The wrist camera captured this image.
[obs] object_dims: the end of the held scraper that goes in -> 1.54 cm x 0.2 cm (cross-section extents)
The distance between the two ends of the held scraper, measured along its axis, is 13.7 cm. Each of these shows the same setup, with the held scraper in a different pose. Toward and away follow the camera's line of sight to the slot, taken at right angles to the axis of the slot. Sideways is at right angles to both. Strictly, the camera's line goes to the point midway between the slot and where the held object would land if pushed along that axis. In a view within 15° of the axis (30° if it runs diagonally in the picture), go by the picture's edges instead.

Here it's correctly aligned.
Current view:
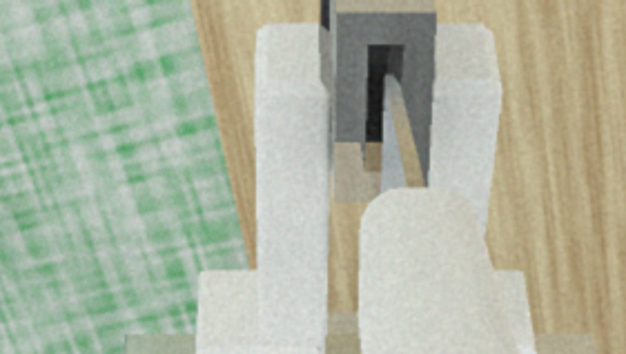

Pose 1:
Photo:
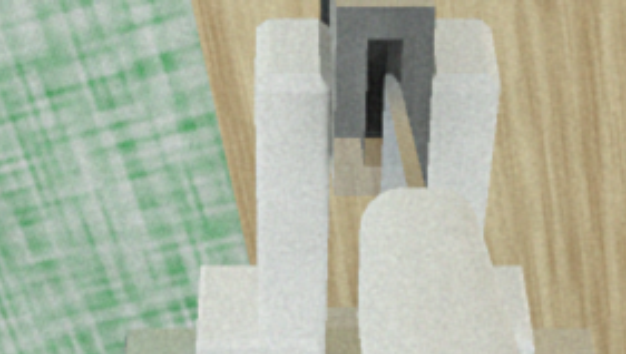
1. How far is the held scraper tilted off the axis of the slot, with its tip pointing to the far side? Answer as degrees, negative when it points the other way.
0
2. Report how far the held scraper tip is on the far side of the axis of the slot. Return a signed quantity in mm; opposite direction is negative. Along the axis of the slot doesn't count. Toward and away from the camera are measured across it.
0.2
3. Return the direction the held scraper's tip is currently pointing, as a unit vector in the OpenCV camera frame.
[0.00, -0.51, 0.86]
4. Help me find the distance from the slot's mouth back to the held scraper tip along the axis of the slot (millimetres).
9.6 mm

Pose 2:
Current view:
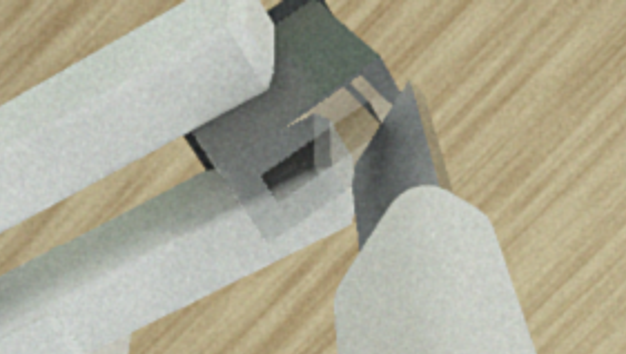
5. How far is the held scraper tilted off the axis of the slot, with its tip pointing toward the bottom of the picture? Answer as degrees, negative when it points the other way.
2
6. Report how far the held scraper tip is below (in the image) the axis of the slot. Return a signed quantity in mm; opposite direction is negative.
-4.5
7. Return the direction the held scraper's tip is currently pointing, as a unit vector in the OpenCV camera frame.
[0.00, -0.51, 0.86]
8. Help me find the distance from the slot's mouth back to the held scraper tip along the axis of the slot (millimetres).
3.7 mm

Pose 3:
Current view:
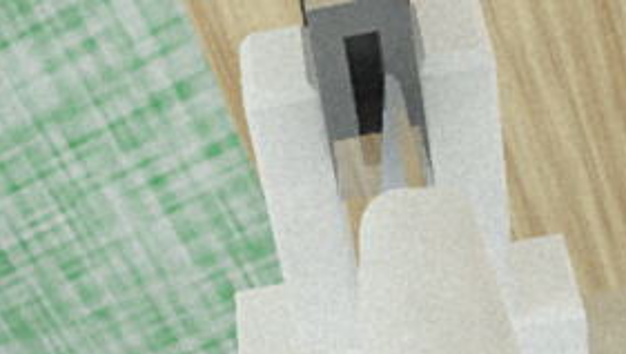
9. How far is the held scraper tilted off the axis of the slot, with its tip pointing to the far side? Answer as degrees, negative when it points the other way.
0
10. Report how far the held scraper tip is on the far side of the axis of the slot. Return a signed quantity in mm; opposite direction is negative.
3.3
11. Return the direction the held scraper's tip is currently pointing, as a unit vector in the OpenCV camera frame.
[0.00, -0.51, 0.86]
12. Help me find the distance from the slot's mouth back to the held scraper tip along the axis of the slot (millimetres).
2.0 mm

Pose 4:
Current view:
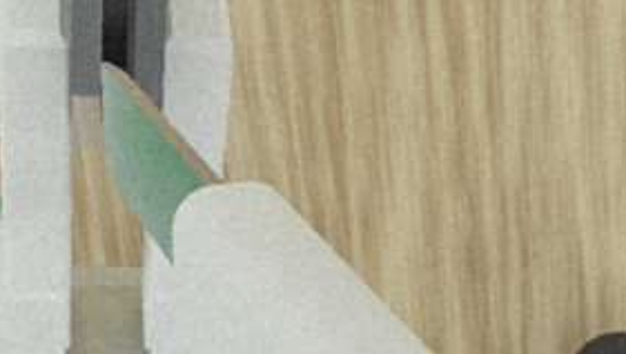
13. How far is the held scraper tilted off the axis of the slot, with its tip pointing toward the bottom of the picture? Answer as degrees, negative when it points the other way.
-1
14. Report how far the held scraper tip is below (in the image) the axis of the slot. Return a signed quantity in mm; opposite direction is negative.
-0.1
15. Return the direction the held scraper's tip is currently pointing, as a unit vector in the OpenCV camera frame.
[-0.32, -0.51, 0.80]
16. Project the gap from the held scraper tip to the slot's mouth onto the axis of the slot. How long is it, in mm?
Unclear when looking along the axis: probably 15 to 41 mm. A side view would settle it.

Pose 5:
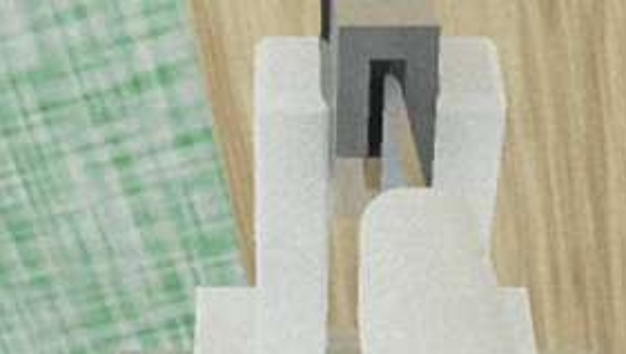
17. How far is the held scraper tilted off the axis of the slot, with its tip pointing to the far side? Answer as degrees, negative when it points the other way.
0
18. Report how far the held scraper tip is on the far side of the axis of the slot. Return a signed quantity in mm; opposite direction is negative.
-0.5
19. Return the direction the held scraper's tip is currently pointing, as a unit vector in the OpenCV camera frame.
[0.00, -0.51, 0.86]
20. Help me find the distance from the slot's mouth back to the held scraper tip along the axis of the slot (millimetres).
1.3 mm

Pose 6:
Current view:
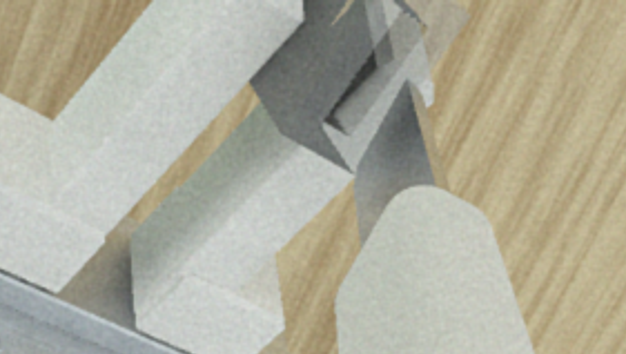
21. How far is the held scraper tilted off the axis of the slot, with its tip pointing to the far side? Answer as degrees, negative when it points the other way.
18
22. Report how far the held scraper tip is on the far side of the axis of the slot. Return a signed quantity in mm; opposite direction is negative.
4.4
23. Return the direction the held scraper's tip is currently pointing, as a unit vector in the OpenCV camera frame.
[0.00, -0.51, 0.86]
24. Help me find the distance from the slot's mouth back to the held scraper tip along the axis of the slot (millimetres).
4.4 mm

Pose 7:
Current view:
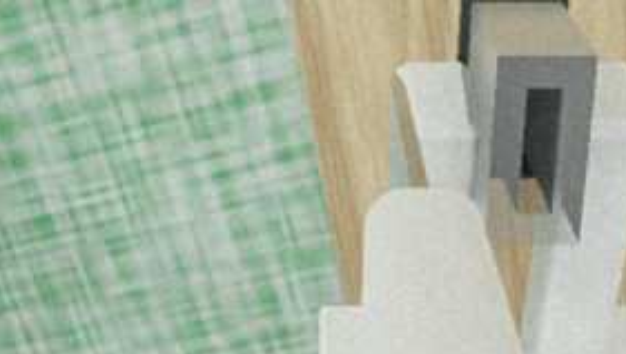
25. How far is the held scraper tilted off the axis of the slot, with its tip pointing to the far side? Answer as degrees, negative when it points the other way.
0
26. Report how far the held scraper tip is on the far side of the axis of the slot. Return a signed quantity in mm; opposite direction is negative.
-12.5
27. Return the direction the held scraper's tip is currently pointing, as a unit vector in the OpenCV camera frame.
[0.01, -0.51, 0.86]
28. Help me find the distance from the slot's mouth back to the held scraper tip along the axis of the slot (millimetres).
2.4 mm
